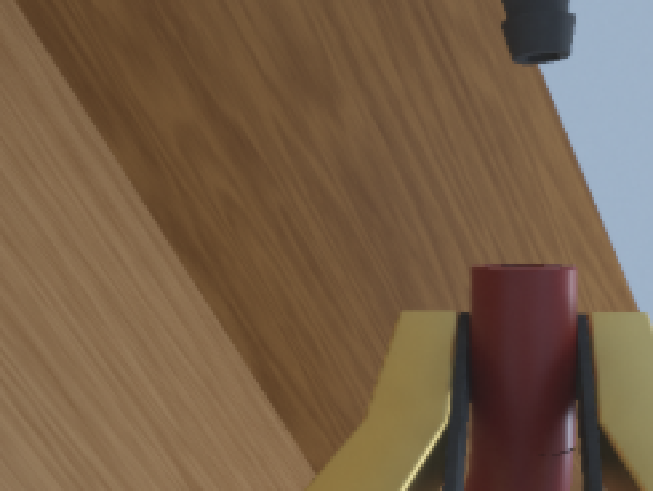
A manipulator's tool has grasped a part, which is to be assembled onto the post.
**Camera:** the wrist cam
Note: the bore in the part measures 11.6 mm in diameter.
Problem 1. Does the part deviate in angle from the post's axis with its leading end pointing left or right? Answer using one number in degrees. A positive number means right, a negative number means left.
5
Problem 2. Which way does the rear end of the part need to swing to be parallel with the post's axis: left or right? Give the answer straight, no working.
Right
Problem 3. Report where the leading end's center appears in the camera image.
(523, 265)
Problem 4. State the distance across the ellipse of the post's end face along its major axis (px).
59 px
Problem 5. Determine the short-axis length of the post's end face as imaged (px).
13 px
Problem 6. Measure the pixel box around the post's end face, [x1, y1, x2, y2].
[512, 50, 570, 64]
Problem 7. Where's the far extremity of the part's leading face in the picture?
(524, 264)
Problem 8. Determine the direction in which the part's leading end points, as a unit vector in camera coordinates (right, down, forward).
[0.00, -1.00, -0.06]
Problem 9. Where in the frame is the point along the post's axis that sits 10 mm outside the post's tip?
(547, 126)
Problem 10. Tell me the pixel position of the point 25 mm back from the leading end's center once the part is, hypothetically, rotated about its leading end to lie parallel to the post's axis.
(538, 430)
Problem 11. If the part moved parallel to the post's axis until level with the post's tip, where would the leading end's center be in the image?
(504, 61)
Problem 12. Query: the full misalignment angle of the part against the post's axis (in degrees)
5°
